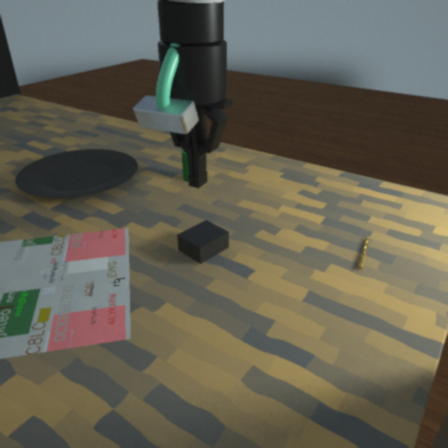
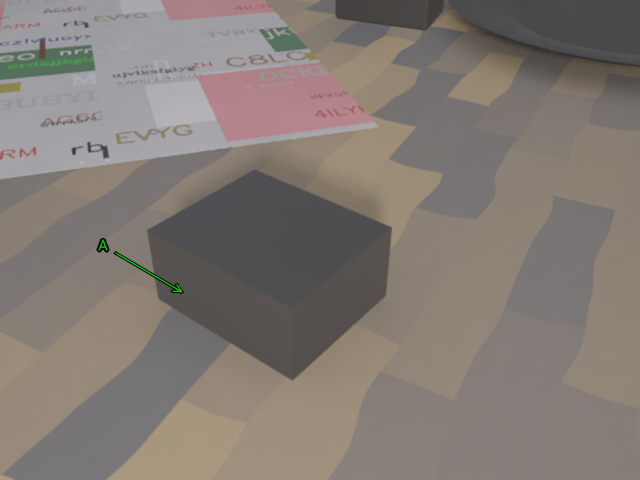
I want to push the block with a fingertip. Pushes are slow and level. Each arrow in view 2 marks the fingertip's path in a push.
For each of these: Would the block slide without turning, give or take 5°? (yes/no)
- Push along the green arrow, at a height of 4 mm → no
